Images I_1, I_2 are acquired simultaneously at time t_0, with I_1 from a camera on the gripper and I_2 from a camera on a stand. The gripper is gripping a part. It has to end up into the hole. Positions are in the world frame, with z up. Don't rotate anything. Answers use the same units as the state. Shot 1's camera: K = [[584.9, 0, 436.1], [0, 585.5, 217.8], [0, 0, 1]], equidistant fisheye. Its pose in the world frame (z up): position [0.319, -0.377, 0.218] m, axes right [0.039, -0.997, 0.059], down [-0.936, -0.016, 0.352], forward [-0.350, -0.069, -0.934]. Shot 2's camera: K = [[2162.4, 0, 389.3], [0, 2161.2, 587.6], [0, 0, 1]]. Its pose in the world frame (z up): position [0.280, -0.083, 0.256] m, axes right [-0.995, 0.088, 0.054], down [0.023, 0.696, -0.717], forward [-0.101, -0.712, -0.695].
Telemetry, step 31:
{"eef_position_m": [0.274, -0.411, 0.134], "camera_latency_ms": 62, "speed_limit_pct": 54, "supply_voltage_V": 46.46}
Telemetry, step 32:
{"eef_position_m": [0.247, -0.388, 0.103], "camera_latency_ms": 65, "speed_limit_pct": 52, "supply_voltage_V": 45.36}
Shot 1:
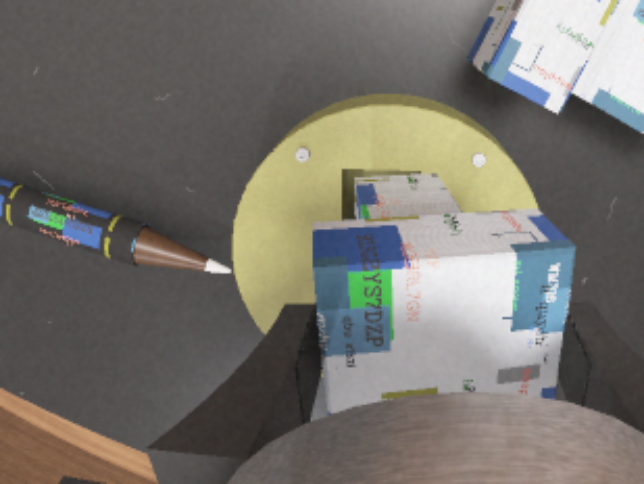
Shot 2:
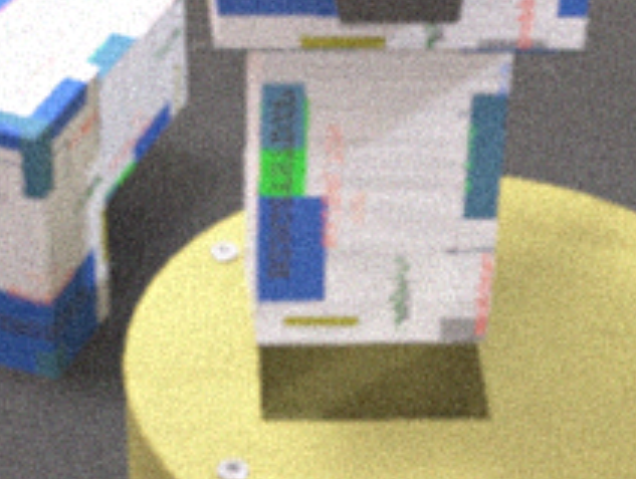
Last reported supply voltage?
45.36 V

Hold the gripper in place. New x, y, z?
[0.247, -0.388, 0.103]

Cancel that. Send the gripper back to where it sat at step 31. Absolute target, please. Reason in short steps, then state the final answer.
Now at [0.247, -0.388, 0.103]
Move by [0.027, -0.023, 0.031]
x: 0.247 + 0.027 = 0.274
y: -0.388 - 0.023 = -0.411
z: 0.103 + 0.031 = 0.134
Answer: [0.274, -0.411, 0.134]
